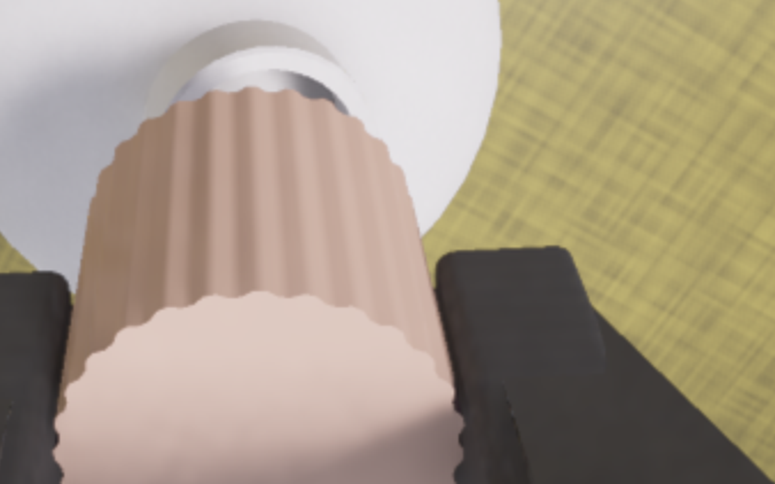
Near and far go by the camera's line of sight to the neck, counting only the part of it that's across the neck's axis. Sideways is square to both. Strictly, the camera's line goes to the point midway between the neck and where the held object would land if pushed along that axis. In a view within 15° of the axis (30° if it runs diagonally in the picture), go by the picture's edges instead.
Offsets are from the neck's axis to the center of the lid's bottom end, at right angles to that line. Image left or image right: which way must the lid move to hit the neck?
Image right
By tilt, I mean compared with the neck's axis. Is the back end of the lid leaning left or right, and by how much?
Left, 11°
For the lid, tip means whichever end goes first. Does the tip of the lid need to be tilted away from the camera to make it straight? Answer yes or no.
yes
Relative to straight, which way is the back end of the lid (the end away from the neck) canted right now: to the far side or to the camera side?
Far side
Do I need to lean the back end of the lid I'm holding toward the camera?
Yes.
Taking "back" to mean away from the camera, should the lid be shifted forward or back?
forward
